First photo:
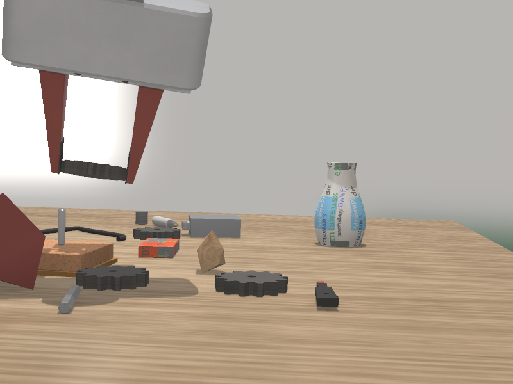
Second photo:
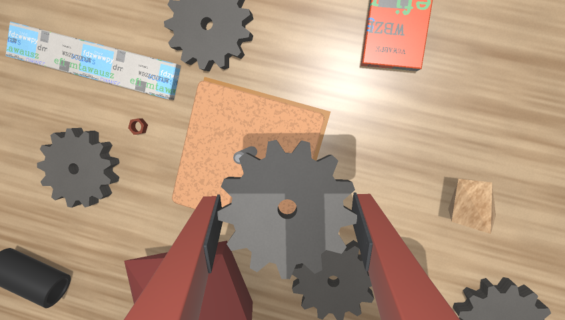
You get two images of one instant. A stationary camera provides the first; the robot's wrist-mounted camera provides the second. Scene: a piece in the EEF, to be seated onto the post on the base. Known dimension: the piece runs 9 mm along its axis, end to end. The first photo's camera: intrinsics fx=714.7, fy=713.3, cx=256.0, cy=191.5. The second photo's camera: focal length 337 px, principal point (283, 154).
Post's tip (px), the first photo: (61, 208)
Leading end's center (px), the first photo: (93, 176)
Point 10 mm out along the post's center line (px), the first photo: (61, 196)
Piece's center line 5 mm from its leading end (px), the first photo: (94, 170)
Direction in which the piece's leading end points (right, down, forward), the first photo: [-0.12, 0.99, -0.06]
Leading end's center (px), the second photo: (287, 205)
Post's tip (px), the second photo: (238, 158)
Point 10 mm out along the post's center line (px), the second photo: (233, 161)
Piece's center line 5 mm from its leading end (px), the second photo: (287, 207)
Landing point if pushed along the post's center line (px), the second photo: (293, 189)
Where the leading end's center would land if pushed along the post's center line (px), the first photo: (93, 210)

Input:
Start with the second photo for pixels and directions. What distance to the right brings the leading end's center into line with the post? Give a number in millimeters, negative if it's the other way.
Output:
-26.7

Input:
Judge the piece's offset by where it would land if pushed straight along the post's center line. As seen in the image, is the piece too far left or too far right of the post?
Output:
Too far right

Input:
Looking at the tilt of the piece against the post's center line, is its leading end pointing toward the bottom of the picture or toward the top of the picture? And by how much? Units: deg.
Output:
6 degrees down

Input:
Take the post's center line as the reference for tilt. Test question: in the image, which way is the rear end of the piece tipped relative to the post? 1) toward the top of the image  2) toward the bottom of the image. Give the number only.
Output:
1

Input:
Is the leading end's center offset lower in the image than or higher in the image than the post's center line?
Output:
Lower

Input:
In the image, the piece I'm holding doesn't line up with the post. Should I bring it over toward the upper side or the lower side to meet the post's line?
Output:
upper

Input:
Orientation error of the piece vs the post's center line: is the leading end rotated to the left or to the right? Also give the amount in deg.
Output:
6 degrees left

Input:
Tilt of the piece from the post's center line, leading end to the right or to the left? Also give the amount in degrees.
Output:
6 degrees left
